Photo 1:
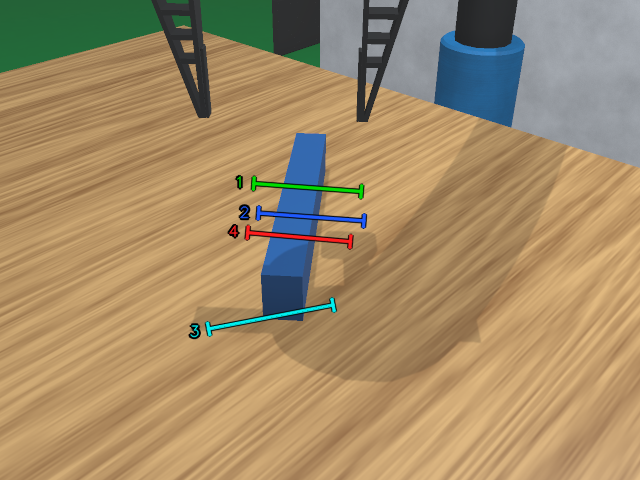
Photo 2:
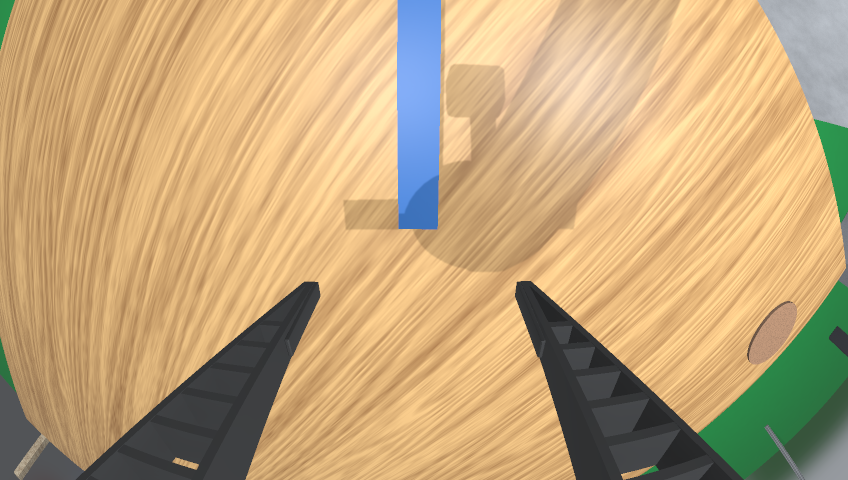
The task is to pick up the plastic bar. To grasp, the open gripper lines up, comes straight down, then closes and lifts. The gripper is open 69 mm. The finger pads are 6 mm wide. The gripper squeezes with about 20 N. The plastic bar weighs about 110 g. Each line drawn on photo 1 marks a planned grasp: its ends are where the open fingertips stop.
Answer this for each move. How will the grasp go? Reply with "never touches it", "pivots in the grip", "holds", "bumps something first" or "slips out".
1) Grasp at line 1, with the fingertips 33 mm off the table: never touches it
